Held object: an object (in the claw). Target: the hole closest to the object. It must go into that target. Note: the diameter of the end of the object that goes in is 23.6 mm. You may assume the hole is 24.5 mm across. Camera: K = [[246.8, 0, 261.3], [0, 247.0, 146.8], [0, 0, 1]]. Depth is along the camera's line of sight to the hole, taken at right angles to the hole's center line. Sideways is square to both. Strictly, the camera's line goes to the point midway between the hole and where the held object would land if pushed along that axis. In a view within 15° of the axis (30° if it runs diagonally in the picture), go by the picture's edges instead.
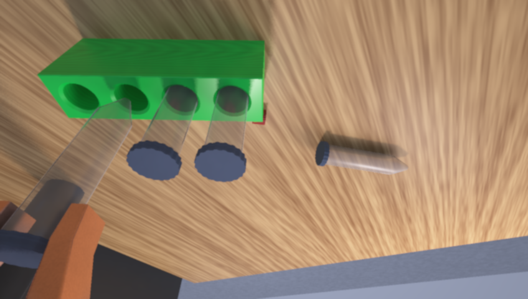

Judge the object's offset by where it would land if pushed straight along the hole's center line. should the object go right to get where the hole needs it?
yes
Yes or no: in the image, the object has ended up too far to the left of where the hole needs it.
Yes
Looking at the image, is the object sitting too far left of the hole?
Yes
